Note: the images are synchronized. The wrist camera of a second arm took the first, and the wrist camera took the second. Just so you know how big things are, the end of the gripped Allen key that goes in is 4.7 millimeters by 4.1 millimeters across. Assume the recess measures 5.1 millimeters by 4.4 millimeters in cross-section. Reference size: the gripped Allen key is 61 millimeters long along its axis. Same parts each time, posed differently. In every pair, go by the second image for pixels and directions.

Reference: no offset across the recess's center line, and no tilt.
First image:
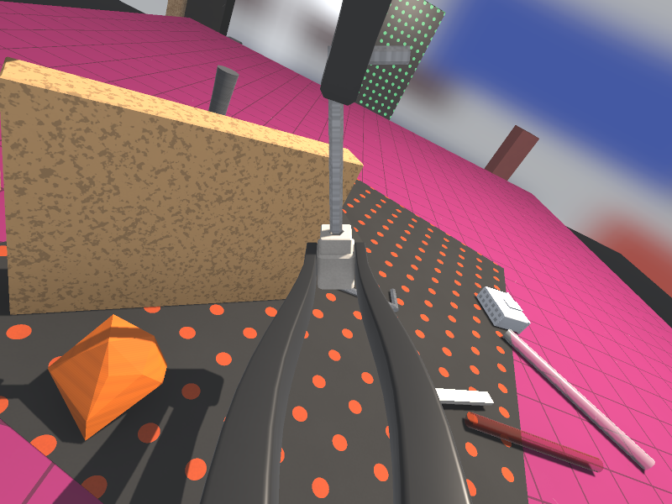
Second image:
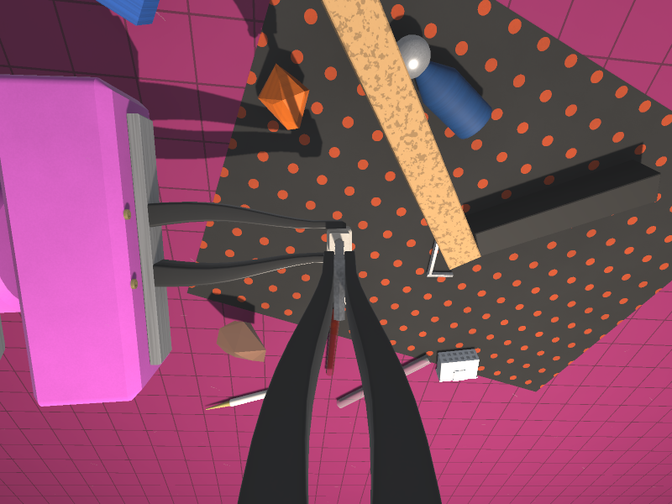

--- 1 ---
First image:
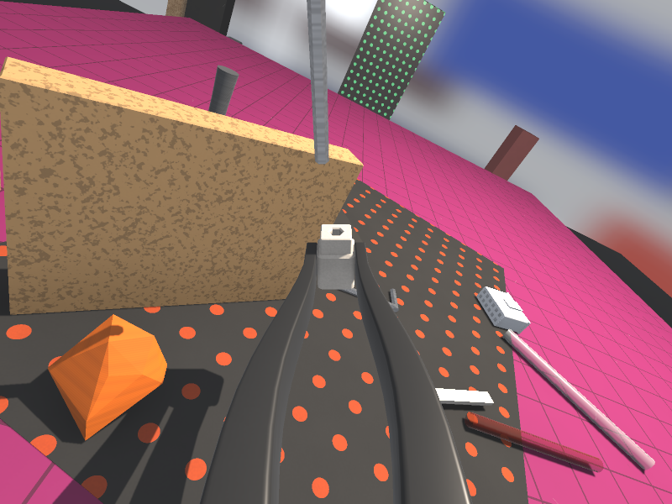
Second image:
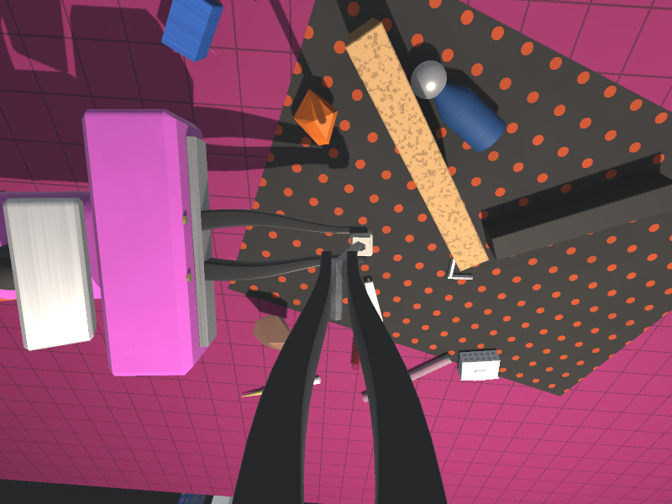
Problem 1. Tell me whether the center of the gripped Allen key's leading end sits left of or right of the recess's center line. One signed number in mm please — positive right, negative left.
-0.6

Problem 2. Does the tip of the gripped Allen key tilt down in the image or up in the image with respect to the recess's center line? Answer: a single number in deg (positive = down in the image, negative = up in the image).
0

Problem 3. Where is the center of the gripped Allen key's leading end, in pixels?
[358, 245]

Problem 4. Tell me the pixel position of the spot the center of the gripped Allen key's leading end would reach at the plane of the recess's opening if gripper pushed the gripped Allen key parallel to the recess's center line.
[360, 238]

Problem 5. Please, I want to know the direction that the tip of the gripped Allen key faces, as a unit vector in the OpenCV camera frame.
[0.20, -0.15, 0.97]

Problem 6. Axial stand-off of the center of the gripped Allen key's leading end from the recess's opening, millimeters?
27.8 mm
